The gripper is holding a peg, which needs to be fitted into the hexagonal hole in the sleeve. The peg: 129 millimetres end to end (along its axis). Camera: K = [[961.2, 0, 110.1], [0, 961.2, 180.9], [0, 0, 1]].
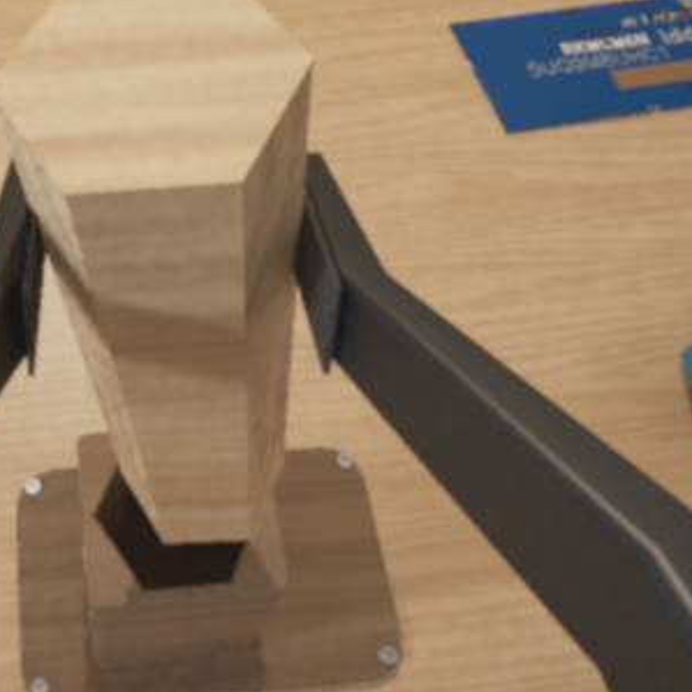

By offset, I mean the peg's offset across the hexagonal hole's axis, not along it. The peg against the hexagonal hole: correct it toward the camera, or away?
toward the camera
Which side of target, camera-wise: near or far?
Far.
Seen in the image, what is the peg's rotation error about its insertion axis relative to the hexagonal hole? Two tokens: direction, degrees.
clockwise 5
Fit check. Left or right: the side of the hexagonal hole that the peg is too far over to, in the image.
Right
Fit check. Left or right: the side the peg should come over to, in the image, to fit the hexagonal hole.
Left
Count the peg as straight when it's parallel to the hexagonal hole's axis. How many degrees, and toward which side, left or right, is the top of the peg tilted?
7 degrees, left
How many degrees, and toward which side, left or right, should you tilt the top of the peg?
7 degrees, right
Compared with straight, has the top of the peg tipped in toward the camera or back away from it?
It has tipped 2 degrees in toward the camera.
